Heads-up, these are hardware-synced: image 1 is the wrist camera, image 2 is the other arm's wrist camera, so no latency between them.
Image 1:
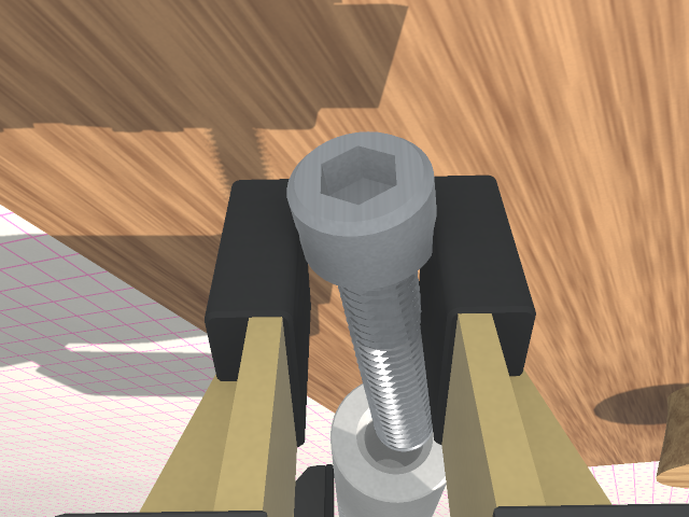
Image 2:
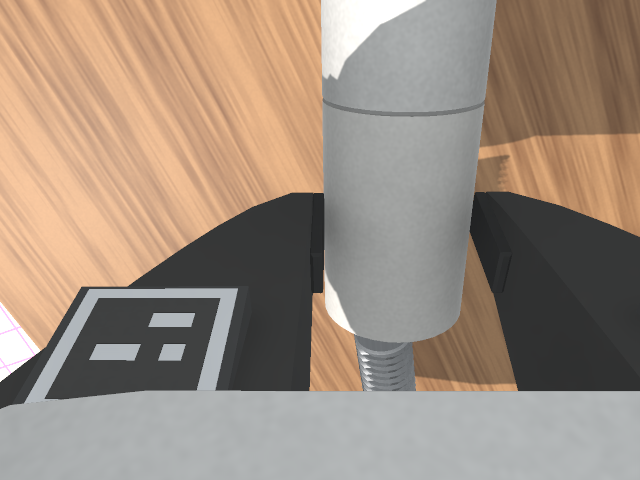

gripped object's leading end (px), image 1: [404, 424]
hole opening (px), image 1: [394, 435]
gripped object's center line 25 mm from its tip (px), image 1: [392, 356]
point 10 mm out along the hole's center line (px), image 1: [396, 419]
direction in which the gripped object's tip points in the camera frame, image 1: [0.15, 0.64, 0.75]
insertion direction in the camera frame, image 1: [0.01, 0.53, 0.85]
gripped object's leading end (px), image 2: [382, 331]
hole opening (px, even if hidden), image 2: [391, 303]
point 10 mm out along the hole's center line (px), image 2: [389, 344]
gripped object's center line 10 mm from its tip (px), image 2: [386, 365]
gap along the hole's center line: 6.8 mm
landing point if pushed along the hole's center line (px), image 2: [383, 303]
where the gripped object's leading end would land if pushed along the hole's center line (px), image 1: [402, 435]
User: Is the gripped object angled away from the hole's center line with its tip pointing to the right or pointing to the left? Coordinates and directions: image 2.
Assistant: left
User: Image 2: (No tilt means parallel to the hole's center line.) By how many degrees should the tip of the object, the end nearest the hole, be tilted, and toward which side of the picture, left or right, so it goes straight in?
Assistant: 7° to the right
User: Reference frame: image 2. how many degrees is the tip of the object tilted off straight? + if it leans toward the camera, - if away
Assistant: +9°
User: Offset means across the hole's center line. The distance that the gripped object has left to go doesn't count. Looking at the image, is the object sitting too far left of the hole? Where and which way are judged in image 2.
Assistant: Yes
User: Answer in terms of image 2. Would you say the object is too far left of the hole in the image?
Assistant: Yes
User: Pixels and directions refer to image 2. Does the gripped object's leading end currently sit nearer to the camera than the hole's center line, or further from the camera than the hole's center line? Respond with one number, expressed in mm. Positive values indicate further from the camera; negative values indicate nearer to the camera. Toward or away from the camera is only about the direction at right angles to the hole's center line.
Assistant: -0.2
